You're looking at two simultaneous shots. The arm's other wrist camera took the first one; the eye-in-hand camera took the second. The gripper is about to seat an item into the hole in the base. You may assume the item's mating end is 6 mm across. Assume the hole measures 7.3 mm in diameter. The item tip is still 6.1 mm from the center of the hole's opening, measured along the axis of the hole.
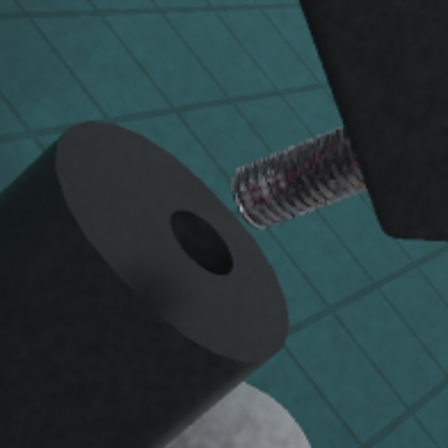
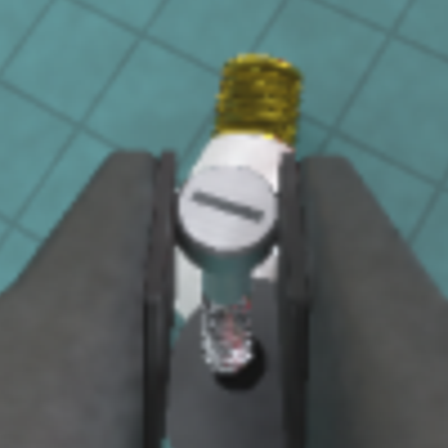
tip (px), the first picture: (250, 198)
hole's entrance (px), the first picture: (202, 242)
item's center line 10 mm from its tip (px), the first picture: (347, 161)
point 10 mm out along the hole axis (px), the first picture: (281, 172)
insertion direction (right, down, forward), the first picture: [-0.73, 0.62, 0.28]
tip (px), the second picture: (225, 350)
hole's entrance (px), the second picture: (238, 362)
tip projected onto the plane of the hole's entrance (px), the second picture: (236, 362)
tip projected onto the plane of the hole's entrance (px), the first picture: (202, 240)

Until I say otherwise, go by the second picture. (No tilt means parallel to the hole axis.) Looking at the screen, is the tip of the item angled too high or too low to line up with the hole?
Too low

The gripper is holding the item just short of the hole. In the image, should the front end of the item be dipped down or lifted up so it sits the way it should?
up

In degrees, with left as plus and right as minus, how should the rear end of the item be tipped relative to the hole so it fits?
+13°

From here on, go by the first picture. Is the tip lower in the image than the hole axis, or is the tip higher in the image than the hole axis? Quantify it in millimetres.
higher, 0.1 mm
